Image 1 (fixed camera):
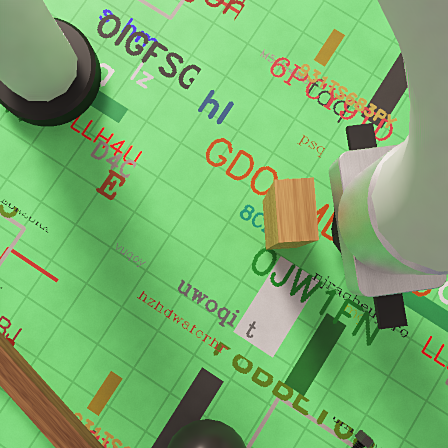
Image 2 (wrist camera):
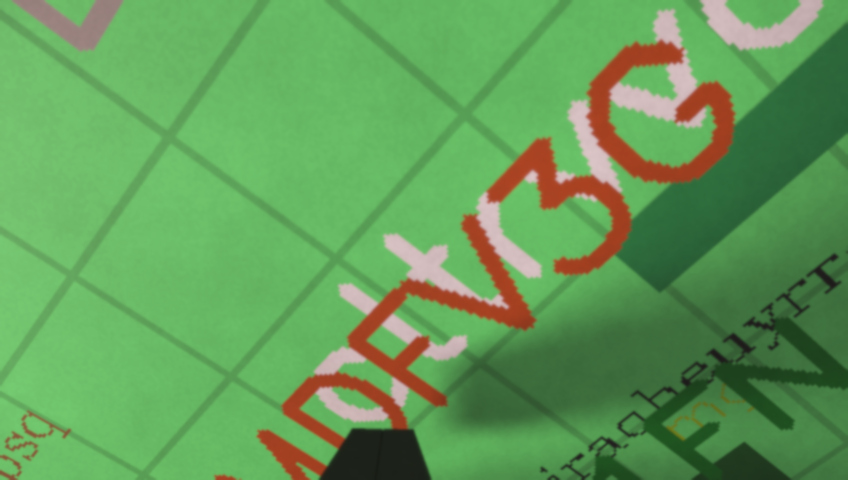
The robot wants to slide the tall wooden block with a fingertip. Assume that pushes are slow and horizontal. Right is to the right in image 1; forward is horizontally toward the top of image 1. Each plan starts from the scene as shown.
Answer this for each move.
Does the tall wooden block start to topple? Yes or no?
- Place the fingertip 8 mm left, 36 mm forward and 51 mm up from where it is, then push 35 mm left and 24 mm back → Yes
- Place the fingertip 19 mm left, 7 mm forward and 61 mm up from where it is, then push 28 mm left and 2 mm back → Yes
